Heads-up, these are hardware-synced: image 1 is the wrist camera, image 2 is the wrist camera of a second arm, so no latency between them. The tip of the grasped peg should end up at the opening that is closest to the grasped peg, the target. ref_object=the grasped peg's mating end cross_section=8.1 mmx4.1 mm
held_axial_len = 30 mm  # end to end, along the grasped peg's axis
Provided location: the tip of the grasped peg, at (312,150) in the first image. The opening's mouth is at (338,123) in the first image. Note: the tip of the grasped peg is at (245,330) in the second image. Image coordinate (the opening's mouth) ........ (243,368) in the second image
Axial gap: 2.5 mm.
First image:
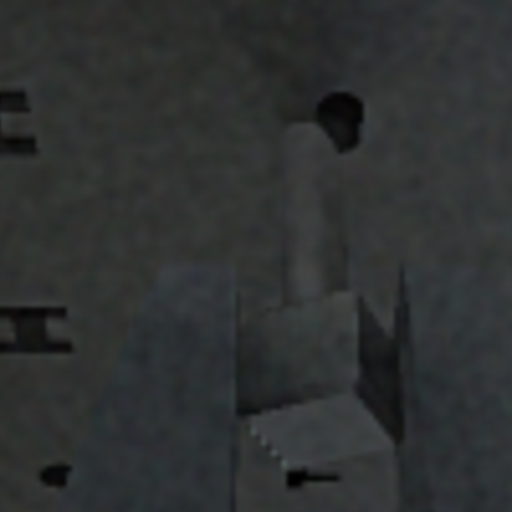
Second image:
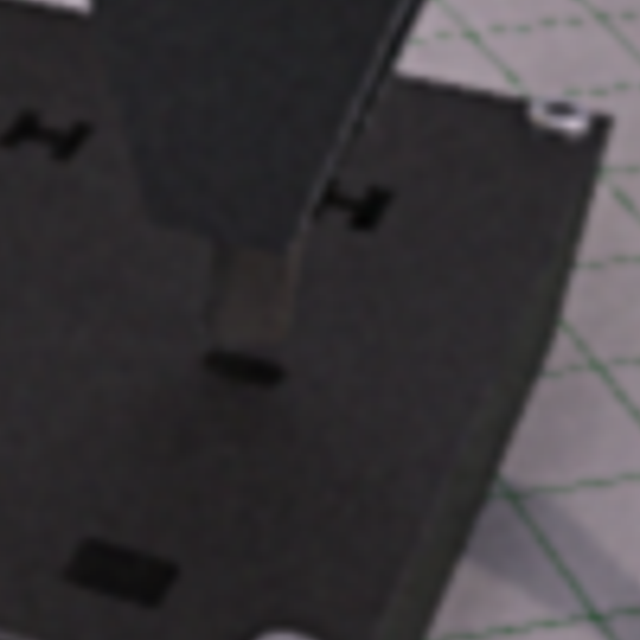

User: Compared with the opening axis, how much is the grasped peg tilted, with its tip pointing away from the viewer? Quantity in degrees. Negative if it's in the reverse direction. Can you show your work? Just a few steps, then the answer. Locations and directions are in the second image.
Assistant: If it were straight, the grasped peg would be seen about 56° from end-on
It's seen about 56° from end-on
Its back end leans 56 - 56 = 0°
So: 0
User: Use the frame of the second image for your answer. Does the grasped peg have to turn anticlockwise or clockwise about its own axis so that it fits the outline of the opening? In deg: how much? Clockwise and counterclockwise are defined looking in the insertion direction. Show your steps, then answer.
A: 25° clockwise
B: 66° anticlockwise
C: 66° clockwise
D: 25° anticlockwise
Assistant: Across its tip, its midline runs from (203,331) to (287,330)
Matched to the opening, that would run from (205,320) to (285,341)
So it's rolled about 25° anticlockwise
So: A
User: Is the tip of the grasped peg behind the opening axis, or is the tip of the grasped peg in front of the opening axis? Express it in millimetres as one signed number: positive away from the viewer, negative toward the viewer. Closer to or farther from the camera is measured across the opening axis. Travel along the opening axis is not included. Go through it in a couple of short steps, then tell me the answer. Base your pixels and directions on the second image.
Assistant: The second image: tip at (245,330), opening at (243,368)
The first image: tip at (312,150), opening at (338,123)
Let g be the gap along the axis, d the offset away from the second image's camera, and s the offset to the right in the second image
s ≈ -0.4 mm
In the second image it looks 3.6 mm out along the axis: 0.82 g + 0.58 d = 3.6
In the first image it looks -2.5 mm across the axis (right is positive): -0.99 d - 0.16 s = -2.5
Solving: g = 2.6 mm, d = 2.6 mm
So: 2.6
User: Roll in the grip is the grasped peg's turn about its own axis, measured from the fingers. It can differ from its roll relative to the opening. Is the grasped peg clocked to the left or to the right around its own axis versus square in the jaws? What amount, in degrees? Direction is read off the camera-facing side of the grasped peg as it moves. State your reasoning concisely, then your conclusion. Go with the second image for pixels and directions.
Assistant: Across its tip, its midline runs from (203,331) to (287,330)
Square in the fingers, that would run from (205,320) to (285,341)
So it's rolled about 25° to the right
So: Right, 25°
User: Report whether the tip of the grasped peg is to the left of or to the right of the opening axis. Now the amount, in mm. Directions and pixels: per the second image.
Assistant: Left, 0.4 mm
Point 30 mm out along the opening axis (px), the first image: (350,397)
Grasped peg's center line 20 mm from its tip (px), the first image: (317,328)
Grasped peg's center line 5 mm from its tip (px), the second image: (251,287)
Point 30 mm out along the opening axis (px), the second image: (285,85)
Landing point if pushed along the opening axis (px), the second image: (241,352)
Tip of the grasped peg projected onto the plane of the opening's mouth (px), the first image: (312,130)
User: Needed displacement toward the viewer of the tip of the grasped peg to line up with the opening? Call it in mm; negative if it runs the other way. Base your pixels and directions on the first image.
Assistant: 0.8
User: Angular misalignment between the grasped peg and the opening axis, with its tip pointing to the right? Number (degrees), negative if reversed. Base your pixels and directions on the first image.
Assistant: 0
